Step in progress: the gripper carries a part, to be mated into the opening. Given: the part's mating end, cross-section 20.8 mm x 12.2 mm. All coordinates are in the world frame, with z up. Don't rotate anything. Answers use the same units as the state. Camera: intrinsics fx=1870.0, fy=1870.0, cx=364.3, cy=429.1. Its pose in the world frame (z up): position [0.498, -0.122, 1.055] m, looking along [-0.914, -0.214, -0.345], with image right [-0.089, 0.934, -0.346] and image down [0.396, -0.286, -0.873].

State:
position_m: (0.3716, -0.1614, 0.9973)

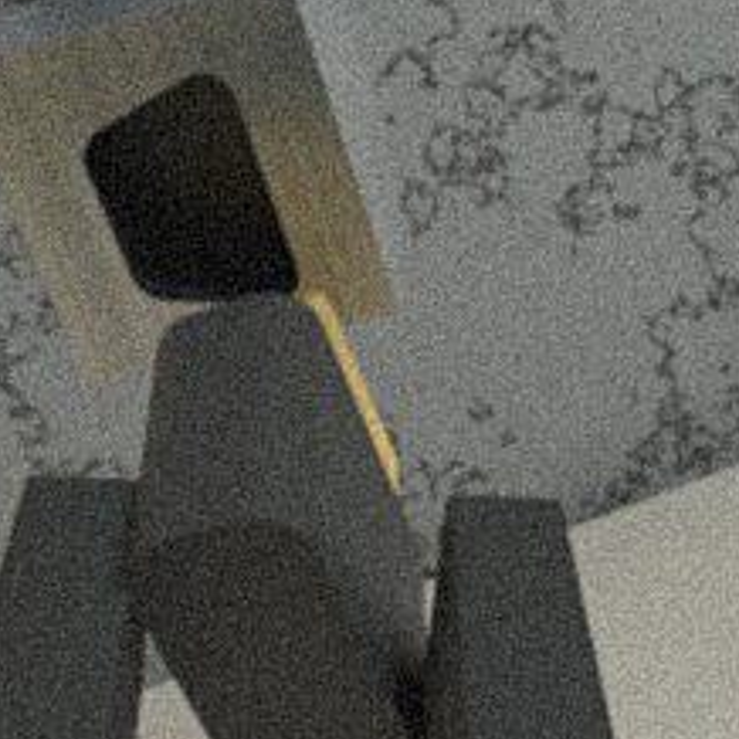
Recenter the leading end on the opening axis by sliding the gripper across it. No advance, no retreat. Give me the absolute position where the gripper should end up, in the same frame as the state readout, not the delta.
(0.3752, -0.1657, 1.0132)
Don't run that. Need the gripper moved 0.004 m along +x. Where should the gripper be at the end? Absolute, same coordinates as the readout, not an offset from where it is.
(0.3756, -0.1614, 0.9973)
